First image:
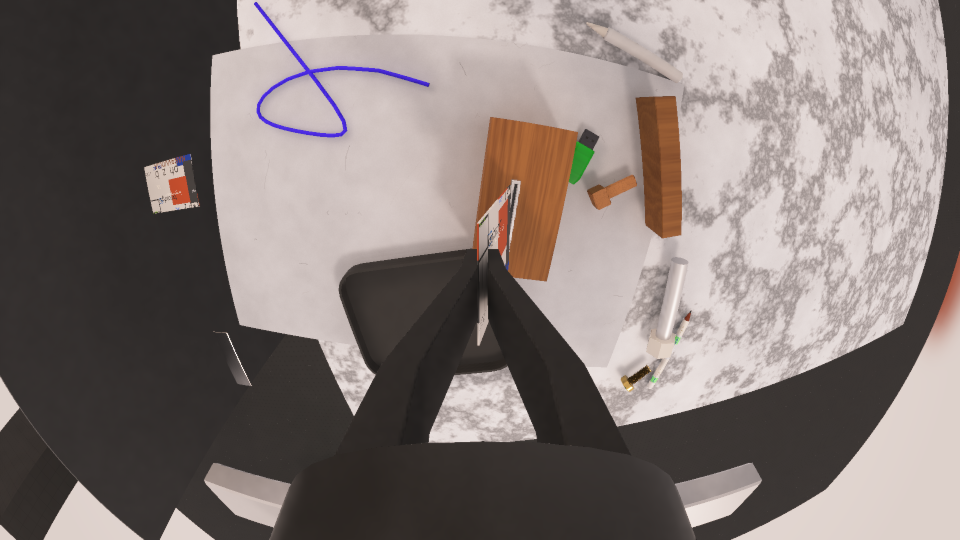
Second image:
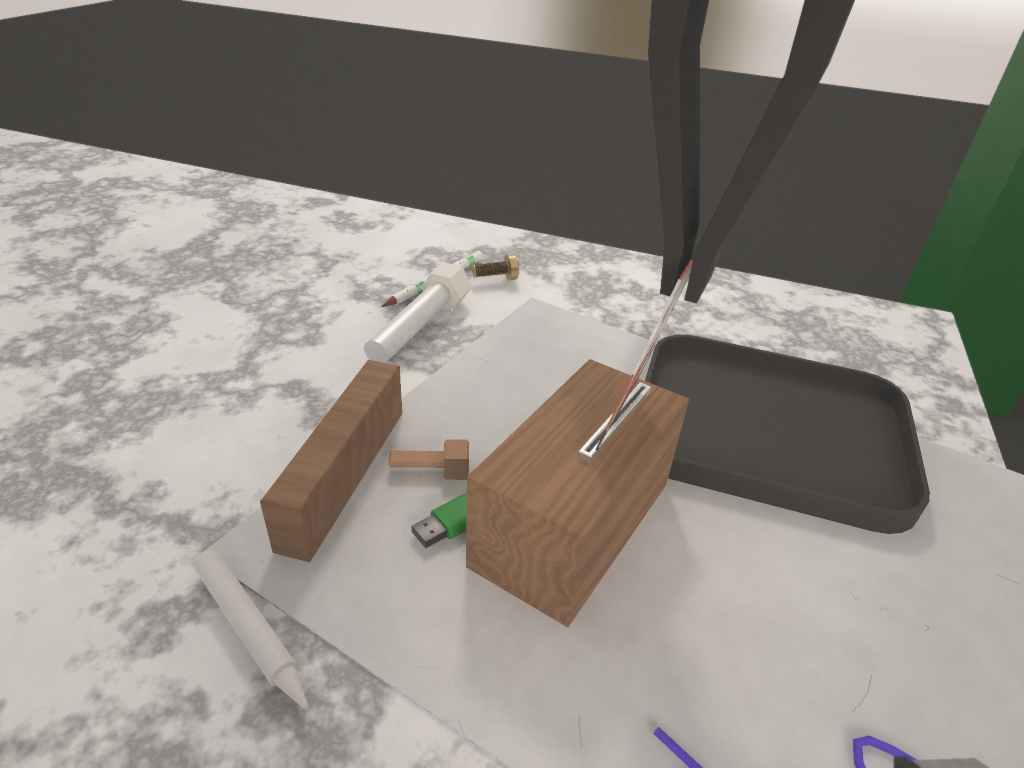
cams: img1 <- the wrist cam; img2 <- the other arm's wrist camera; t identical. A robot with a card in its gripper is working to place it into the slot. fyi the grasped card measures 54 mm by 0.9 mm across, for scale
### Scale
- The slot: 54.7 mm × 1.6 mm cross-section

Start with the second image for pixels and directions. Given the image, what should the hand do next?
Tilt the card's back end 12° to the left and 4° away from the viewer, pivoting on its tip. Turn it 8° clockwise, as seen from its back end. Then push it straight in.
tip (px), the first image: [509, 227]
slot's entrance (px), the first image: [509, 226]
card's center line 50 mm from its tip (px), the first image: [494, 257]
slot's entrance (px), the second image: [617, 416]
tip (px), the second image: [617, 412]
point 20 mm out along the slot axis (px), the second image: [624, 379]
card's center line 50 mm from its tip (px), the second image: [661, 324]
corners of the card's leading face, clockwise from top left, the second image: [635, 379], [637, 380], [598, 449], [596, 448]
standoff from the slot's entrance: 2.3 mm
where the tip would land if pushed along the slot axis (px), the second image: [617, 416]
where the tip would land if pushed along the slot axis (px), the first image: [509, 226]
